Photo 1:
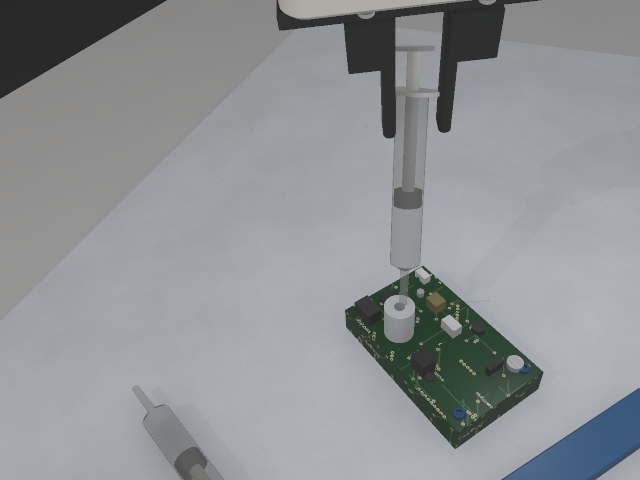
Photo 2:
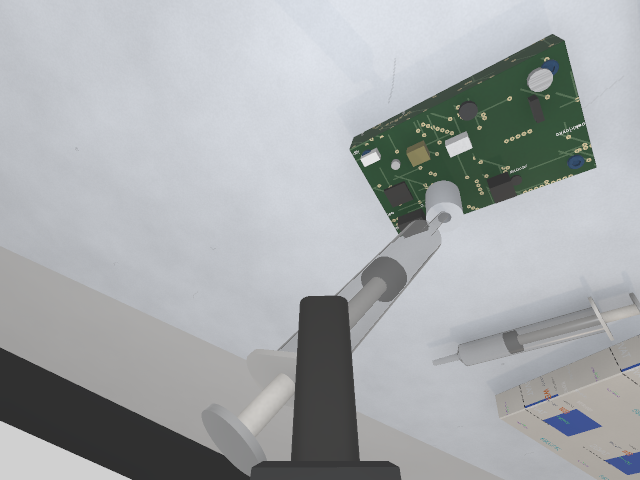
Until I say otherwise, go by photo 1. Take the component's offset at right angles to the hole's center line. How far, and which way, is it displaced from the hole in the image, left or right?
1 mm right
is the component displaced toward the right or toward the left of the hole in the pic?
toward the right
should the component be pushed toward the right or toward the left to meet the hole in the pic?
toward the left
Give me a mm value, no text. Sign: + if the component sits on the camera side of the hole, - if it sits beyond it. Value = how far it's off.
-1
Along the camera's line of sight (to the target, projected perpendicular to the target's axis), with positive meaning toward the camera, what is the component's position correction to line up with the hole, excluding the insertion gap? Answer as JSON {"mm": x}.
{"mm": 1}
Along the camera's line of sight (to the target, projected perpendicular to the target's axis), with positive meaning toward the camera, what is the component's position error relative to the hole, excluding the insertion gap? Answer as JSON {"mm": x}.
{"mm": -1}
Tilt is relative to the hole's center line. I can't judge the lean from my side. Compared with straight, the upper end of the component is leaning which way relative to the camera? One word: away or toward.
away
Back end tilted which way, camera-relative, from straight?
Away from the camera.
